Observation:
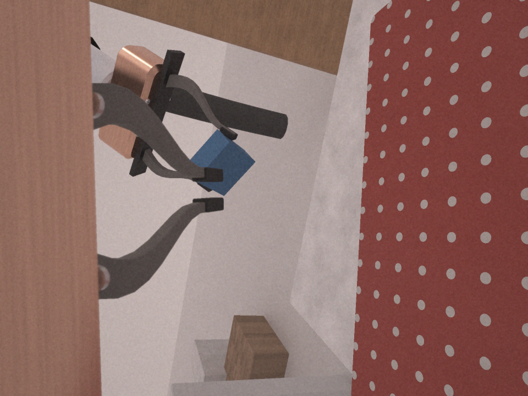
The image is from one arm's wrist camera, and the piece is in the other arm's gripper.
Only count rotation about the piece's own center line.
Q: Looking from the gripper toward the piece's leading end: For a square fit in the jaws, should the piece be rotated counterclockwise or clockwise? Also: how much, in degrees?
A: 24° clockwise
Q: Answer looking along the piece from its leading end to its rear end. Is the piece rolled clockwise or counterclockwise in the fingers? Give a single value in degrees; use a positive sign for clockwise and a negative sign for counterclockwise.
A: 24
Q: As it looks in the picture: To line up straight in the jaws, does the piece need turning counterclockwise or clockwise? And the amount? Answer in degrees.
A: 24° counterclockwise
